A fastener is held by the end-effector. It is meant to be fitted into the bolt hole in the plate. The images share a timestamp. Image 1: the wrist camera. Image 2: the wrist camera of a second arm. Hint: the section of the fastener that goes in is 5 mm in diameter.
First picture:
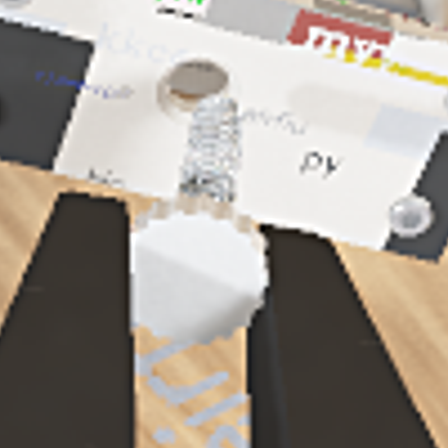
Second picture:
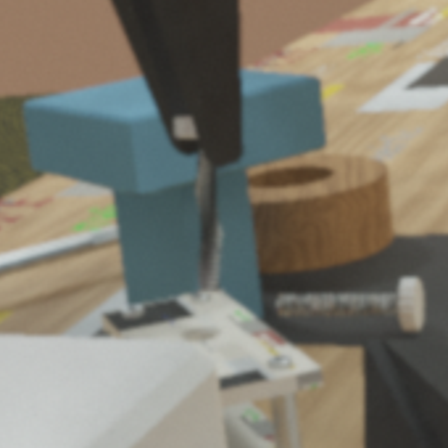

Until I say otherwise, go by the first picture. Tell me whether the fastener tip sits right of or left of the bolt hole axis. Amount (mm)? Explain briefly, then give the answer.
Tip at [219, 116], bolt hole at [198, 93]
Gap along the axis ≈ 7.7 mm
Pushed straight in, it lands at [214, 71]
Its miss has a component of 18.0 px right
Scale that way ≈ 10.25 px/mm
Offset = 18.0 / 10.25 = 1.8 mm
So: Right, 1.8 mm
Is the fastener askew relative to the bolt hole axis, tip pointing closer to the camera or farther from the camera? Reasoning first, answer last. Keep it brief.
If it were straight, the fastener would be seen about 35° from end-on
It's seen about 23° from end-on
Its tail end leans 35 - 23 = 12° closer to the camera, so its tip points farther from the camera
So: Farther
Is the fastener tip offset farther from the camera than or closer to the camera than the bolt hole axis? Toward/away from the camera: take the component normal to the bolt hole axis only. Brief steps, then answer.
The first picture: tip at [219, 116], bolt hole at [198, 93]
The second picture: tip at [210, 293], bolt hole at [200, 334]
Let g be the gap along the axis, d the offset away from the first picture's camera, and s the offset to the right in the first picture
s ≈ 1.8 mm
In the first picture it looks 2.4 mm out along the axis: 0.56 g + 0.83 d - 0.01 s = 2.4
In the second picture it looks 7.4 mm out along the axis: 0.95 g - 0.2 d - 0.24 s = 7.4
Solving: g = 7.8 mm, d = -2.3 mm
So: Closer
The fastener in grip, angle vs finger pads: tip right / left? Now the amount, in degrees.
Right, 10 degrees
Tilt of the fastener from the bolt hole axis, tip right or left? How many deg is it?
Right, 6 degrees
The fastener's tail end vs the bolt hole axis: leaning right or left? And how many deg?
Left, 6 degrees
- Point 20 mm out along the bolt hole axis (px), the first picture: [210, 217]
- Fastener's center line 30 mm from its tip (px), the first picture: [194, 262]
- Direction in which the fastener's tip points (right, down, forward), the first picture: [0.11, -0.46, 0.88]
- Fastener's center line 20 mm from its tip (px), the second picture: [207, 187]
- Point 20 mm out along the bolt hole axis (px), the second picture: [187, 232]
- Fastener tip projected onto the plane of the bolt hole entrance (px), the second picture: [215, 332]
